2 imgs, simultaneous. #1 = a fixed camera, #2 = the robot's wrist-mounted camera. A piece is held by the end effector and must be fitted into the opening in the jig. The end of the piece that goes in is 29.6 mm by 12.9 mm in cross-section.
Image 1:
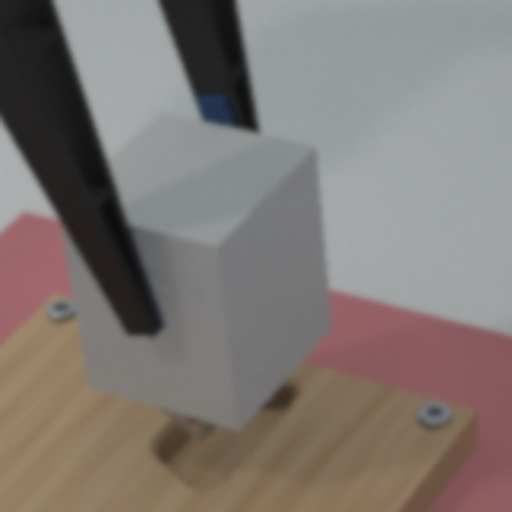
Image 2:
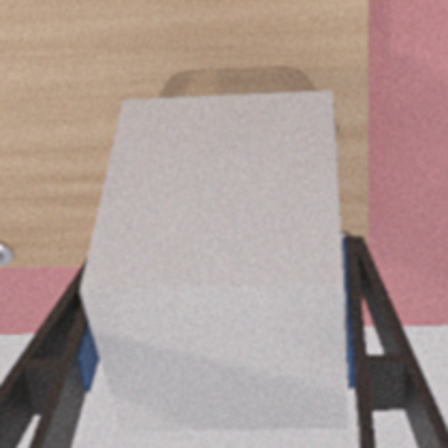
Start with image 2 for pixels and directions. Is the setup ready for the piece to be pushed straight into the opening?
Yes. It's lined up and straight, so slide it straight in.
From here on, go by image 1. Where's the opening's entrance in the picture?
(219, 425)
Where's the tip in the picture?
(215, 387)
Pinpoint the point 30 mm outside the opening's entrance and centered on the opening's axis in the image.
(202, 291)
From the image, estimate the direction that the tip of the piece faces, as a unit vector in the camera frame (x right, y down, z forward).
[0.15, 0.81, 0.57]
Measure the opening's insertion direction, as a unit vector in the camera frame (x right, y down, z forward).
[0.15, 0.81, 0.57]
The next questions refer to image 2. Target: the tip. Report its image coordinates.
(237, 141)
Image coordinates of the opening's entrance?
(239, 109)
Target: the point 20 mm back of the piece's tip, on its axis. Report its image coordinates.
(231, 226)
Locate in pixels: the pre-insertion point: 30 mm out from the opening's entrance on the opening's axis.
(231, 232)
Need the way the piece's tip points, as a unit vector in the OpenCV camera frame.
[0.05, -0.62, 0.78]
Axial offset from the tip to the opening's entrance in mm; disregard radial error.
8.7 mm
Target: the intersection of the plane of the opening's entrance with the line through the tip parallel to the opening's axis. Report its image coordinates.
(239, 109)
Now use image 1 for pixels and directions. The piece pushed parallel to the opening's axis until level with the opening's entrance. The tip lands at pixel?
(219, 425)
